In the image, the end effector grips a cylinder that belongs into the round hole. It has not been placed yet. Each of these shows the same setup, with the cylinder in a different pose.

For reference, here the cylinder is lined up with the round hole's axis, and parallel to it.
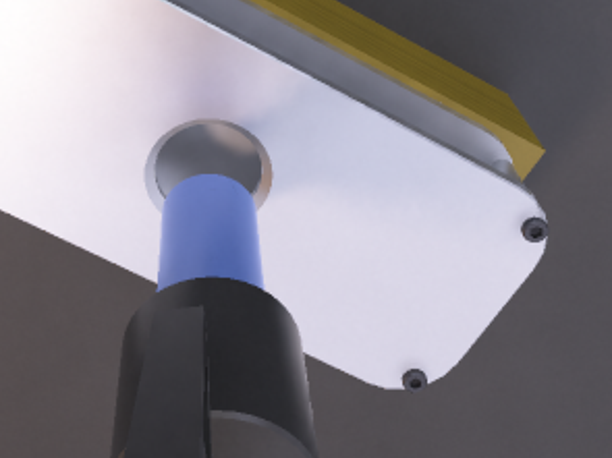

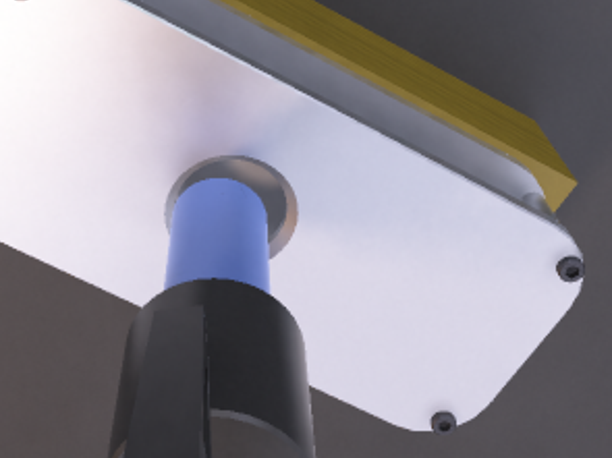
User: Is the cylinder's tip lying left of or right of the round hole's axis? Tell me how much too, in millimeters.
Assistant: Left, 2.0 mm
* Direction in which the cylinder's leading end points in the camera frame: [0.04, -0.34, 0.94]

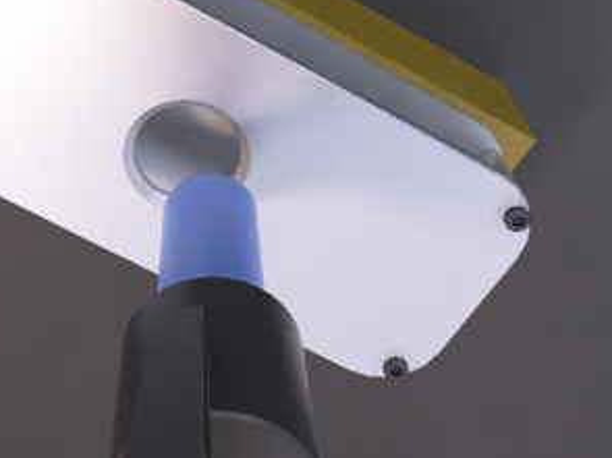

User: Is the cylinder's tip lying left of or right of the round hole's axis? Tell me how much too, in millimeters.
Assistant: Right, 4.7 mm
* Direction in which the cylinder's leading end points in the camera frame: [0.00, -0.35, 0.94]

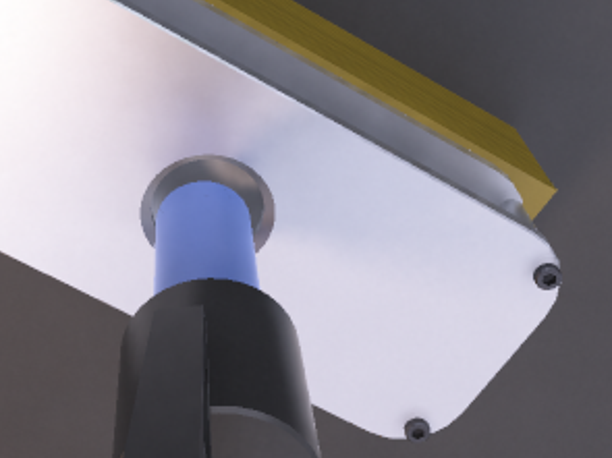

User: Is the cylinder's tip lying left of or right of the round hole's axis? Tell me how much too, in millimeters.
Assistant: Left, 0.8 mm
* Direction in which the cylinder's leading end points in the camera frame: [-0.02, -0.33, 0.95]

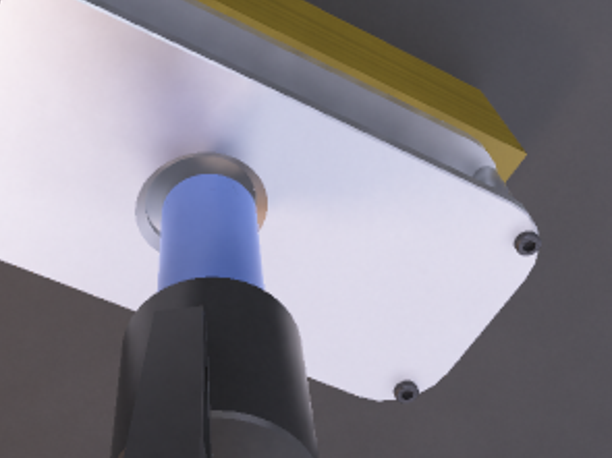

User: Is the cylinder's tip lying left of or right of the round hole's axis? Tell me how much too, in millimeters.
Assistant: Right, 1.2 mm
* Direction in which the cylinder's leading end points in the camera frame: [0.00, -0.35, 0.94]

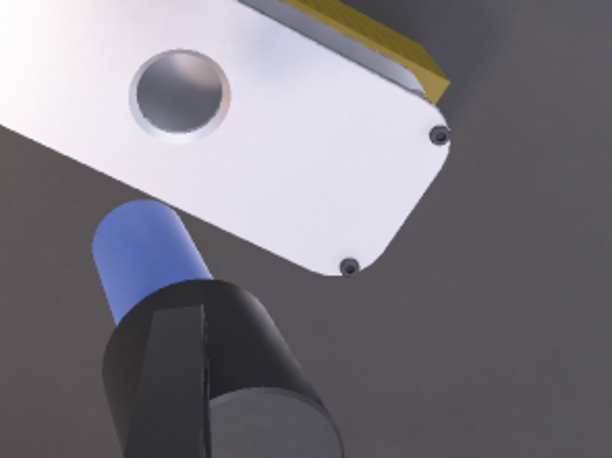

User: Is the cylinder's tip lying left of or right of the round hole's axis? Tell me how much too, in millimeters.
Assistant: Left, 9.5 mm
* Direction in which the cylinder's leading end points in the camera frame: [-0.26, -0.25, 0.93]

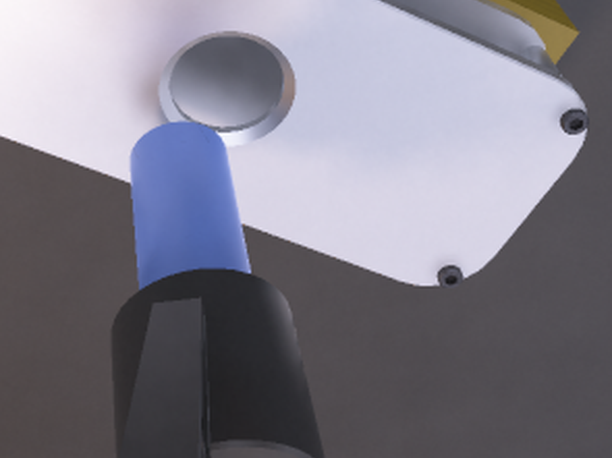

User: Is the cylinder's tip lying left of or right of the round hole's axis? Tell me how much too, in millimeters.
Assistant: Left, 8.8 mm
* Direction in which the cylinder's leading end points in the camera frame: [-0.11, -0.55, 0.83]

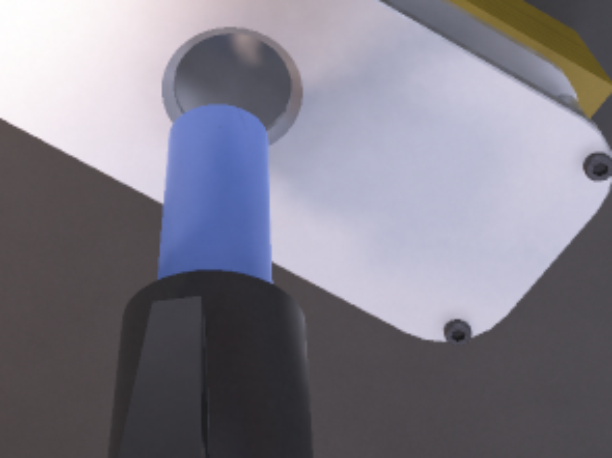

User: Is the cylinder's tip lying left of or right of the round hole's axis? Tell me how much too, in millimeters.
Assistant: Left, 1.4 mm
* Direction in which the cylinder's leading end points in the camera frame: [0.03, -0.63, 0.78]
